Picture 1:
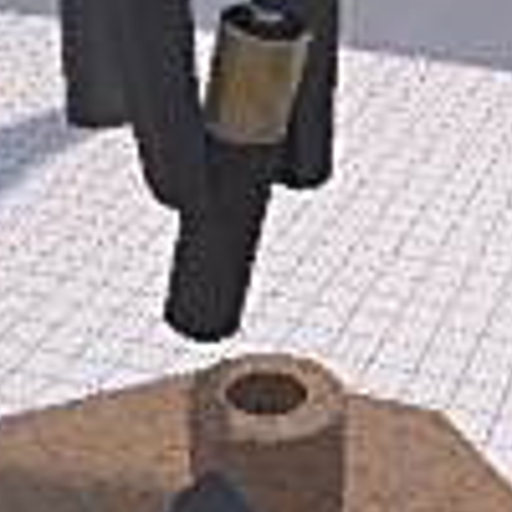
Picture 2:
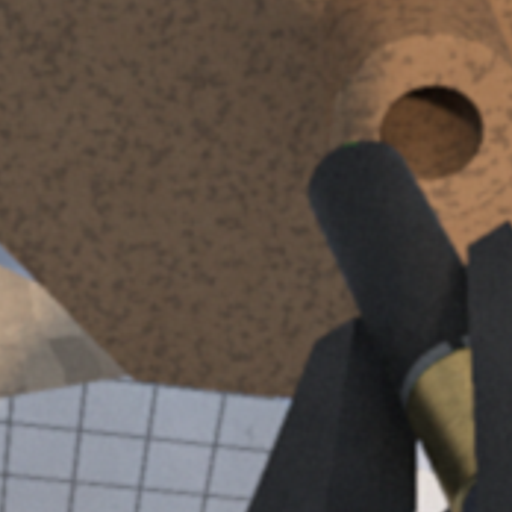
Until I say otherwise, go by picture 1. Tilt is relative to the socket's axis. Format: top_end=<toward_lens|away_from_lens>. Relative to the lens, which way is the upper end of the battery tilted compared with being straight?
top_end=toward_lens
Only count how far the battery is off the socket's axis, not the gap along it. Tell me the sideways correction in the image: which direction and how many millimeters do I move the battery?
Right, 8 mm
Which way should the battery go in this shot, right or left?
It should go right.
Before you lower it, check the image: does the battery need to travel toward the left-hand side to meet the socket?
No
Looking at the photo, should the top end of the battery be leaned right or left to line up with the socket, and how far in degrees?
Left, 11°
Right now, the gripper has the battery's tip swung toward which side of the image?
Left
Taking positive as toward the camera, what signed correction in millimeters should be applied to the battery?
+2 mm
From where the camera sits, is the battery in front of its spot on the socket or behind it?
behind
